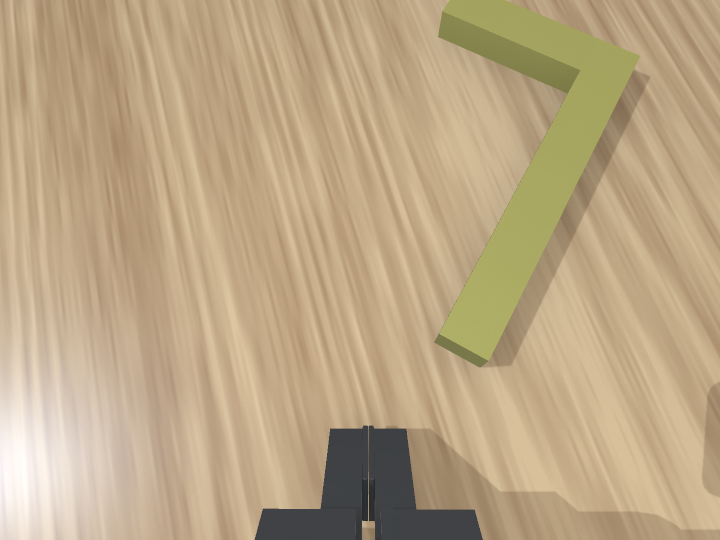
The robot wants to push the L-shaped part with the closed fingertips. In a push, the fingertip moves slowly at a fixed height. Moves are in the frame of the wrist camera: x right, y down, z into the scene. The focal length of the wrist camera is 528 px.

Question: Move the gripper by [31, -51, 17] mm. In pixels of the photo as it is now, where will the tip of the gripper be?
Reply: [473, 250]

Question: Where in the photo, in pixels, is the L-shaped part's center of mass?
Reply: [533, 140]

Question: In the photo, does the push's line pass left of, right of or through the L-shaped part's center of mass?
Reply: Through it

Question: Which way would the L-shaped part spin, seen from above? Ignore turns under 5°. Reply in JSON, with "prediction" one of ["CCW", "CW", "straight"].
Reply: {"prediction": "straight"}

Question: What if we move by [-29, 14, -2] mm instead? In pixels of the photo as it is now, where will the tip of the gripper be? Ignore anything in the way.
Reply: [252, 500]

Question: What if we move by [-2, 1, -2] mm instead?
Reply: [359, 451]

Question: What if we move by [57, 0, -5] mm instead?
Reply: [600, 451]

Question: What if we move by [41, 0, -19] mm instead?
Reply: [552, 472]

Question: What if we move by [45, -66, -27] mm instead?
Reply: [588, 166]
